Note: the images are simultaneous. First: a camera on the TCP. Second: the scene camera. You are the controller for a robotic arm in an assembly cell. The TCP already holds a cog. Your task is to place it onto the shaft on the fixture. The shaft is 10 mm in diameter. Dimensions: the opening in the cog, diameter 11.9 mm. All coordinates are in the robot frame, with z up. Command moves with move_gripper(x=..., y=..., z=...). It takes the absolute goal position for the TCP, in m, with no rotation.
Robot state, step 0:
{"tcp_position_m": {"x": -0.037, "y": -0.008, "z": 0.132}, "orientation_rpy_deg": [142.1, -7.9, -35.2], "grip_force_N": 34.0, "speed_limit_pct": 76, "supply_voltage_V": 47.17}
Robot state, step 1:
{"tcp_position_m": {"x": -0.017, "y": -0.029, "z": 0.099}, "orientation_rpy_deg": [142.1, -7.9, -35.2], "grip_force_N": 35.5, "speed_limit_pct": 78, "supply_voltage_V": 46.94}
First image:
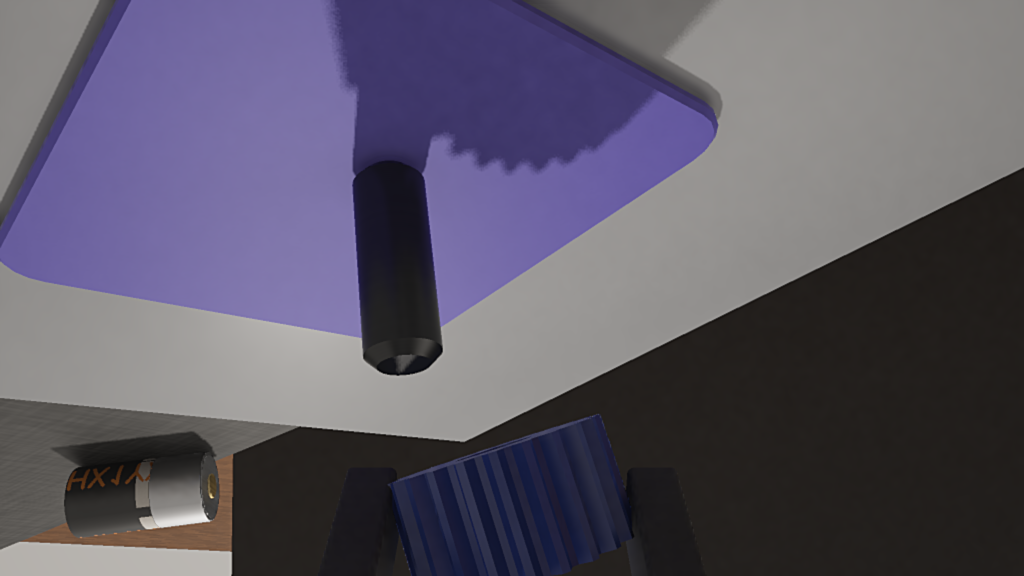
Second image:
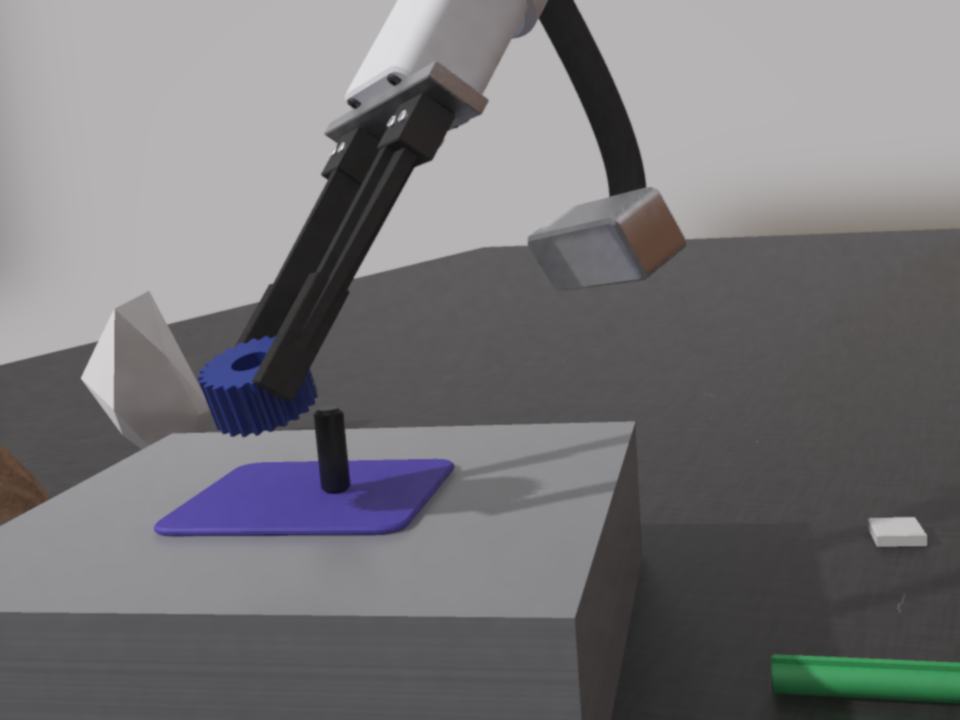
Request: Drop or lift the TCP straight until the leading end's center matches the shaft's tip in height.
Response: move_gripper(x=-0.017, y=-0.029, z=0.093)
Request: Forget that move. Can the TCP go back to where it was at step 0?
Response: move_gripper(x=-0.037, y=-0.008, z=0.132)
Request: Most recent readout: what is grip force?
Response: 35.5 N
